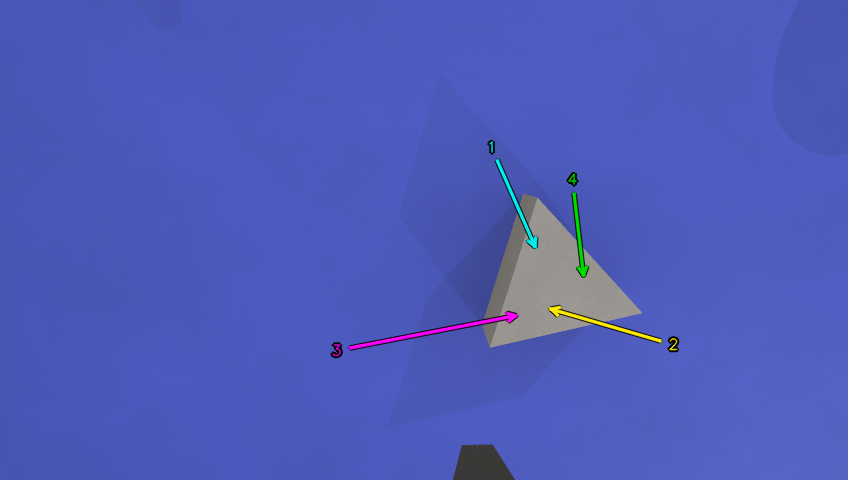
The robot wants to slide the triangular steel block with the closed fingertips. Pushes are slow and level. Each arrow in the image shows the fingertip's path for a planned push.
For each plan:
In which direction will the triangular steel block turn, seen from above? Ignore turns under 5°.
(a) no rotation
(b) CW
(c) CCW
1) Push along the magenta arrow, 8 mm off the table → c
